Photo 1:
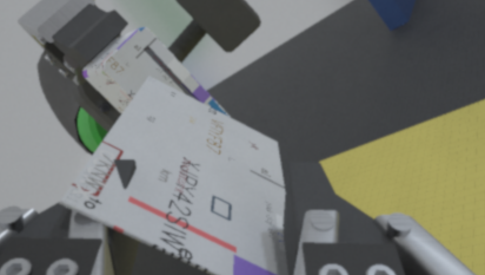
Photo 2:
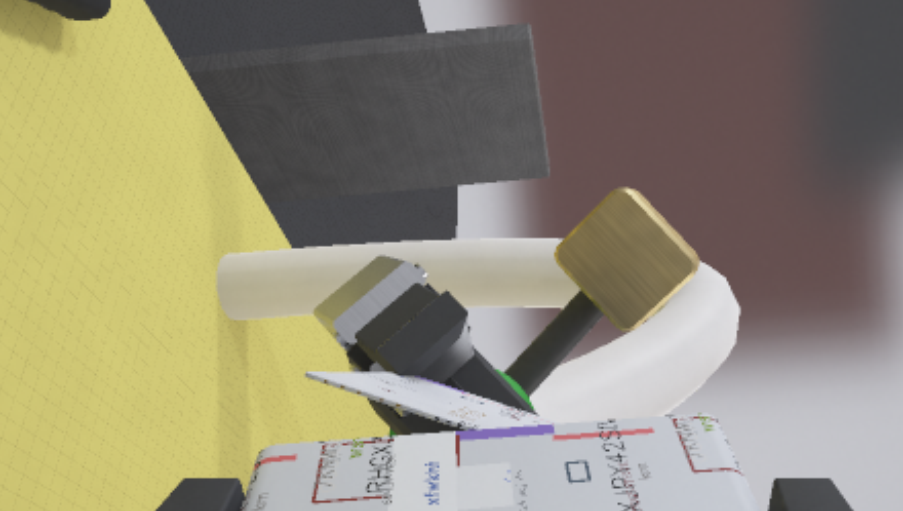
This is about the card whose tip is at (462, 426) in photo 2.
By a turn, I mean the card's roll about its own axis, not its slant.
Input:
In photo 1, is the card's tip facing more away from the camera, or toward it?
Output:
away

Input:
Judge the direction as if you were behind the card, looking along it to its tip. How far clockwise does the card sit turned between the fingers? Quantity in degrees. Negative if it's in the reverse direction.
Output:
+28

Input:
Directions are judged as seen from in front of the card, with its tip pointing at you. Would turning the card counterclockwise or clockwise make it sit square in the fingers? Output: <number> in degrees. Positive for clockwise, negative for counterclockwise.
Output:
+28
